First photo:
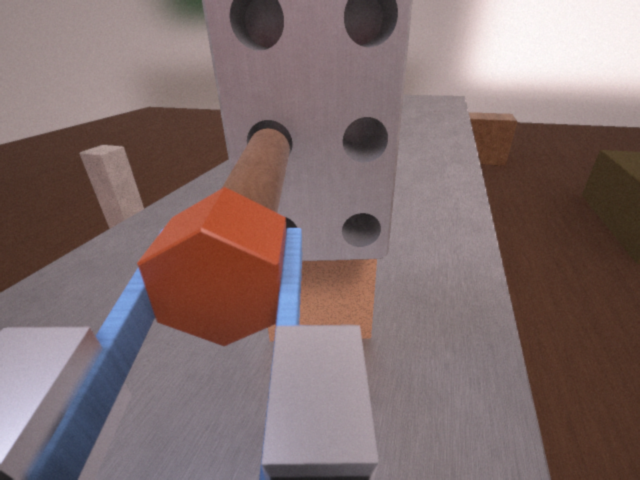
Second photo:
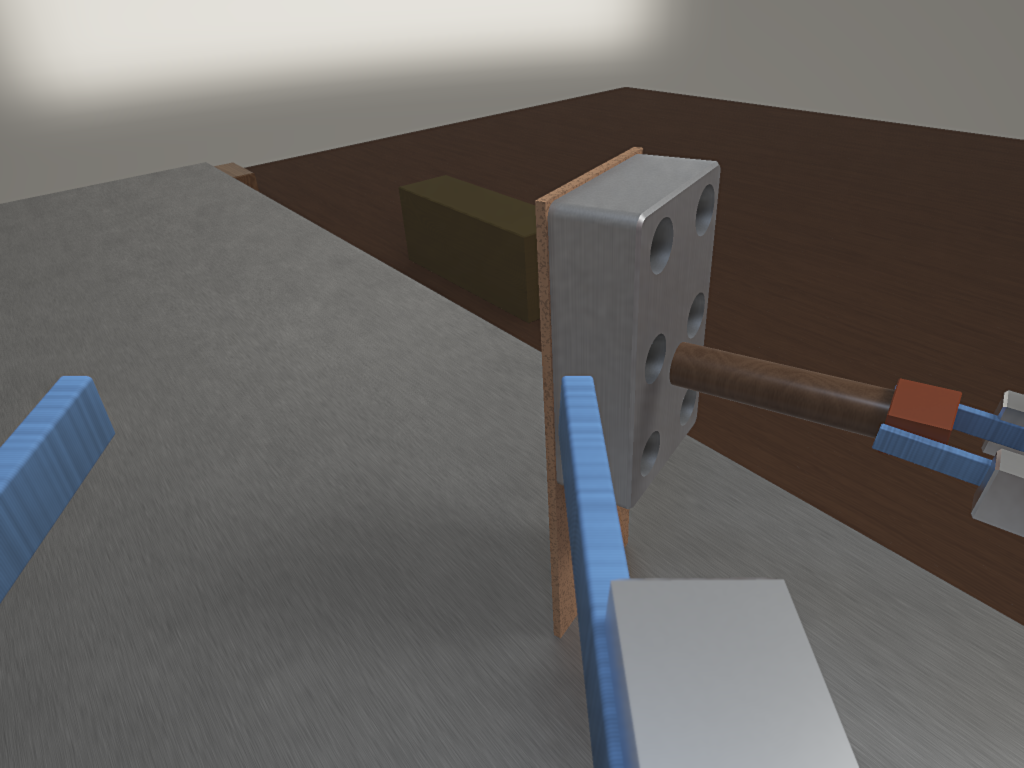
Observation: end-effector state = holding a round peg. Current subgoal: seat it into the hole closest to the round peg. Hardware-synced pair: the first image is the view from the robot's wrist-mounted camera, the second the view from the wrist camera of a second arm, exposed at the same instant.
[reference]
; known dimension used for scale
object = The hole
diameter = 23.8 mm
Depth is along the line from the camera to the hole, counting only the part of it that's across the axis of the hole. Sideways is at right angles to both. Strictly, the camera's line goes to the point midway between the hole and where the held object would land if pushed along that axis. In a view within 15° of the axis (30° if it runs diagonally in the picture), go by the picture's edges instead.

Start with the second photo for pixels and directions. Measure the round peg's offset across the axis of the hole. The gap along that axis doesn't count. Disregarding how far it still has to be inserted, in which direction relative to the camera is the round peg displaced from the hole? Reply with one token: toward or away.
away
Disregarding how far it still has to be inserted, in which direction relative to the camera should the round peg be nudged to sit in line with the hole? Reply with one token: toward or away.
toward
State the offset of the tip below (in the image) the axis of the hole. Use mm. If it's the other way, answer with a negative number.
-0.5
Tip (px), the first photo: (269, 149)
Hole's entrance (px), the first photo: (269, 143)
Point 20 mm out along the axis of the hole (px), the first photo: (264, 155)
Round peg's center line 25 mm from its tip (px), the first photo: (262, 166)
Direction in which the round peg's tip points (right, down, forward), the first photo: [-0.02, -0.51, 0.86]
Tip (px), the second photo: (678, 363)
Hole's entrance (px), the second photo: (655, 359)
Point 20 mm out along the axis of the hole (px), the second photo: (697, 369)
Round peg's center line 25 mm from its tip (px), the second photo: (733, 377)
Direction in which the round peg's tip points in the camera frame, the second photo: [-0.83, -0.25, 0.49]
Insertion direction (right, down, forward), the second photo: [-0.83, -0.25, 0.49]
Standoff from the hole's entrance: 10.5 mm
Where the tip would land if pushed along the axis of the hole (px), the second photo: (656, 358)
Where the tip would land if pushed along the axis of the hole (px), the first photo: (271, 143)
